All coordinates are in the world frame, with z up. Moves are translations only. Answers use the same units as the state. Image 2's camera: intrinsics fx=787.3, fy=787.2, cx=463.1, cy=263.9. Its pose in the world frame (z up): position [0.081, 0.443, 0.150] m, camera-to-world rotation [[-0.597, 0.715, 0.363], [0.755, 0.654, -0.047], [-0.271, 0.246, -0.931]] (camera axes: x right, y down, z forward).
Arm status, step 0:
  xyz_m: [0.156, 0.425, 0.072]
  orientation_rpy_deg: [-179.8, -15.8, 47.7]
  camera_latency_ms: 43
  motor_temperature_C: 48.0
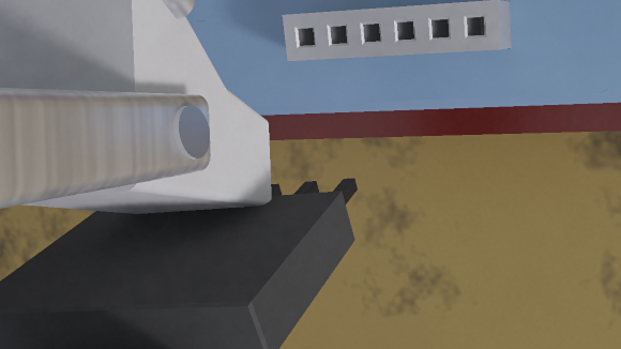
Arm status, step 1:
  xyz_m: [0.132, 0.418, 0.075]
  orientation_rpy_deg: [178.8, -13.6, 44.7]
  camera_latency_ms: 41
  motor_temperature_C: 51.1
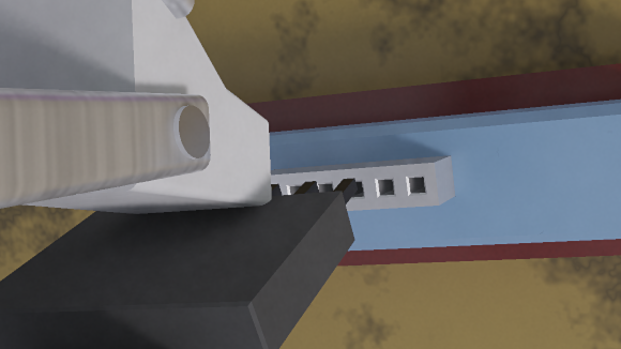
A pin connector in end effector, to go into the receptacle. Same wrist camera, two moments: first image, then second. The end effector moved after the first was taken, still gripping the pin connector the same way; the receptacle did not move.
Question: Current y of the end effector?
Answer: 0.418

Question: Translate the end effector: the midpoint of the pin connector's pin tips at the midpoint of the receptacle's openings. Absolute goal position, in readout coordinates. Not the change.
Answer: [0.135, 0.420, 0.050]

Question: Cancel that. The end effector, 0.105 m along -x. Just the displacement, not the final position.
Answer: [-0.105, 0.000, 0.000]
